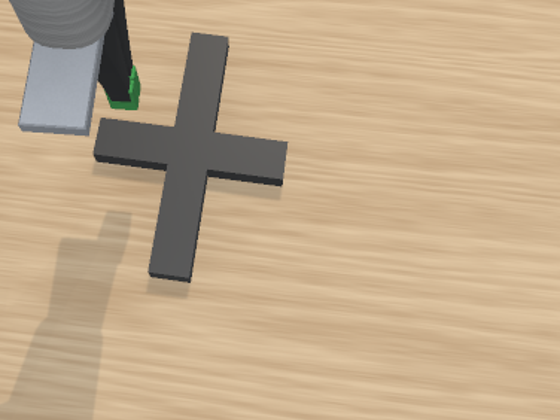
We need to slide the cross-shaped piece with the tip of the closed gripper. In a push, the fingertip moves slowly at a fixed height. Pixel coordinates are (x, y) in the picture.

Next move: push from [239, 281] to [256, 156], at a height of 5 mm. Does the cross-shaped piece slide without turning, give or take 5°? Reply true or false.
false
